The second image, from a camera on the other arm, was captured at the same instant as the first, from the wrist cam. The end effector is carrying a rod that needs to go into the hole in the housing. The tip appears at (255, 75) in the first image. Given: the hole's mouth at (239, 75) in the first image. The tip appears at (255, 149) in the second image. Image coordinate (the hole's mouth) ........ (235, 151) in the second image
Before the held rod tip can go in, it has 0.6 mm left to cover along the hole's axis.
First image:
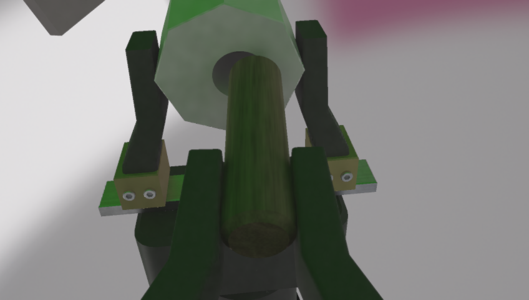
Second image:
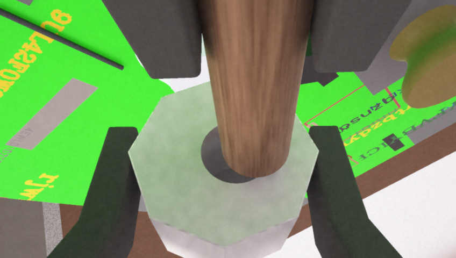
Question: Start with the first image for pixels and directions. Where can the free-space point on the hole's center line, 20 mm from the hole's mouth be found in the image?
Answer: (243, 111)
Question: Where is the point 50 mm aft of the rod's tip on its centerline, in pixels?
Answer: (257, 185)
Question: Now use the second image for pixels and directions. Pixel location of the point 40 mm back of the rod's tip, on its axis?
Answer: (255, 42)
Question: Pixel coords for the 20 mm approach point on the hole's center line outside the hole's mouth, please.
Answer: (237, 108)
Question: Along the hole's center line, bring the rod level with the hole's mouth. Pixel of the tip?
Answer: (255, 150)
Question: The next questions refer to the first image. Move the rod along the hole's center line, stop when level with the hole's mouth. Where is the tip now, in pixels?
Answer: (255, 74)
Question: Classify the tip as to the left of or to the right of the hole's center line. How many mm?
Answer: Right, 5 mm
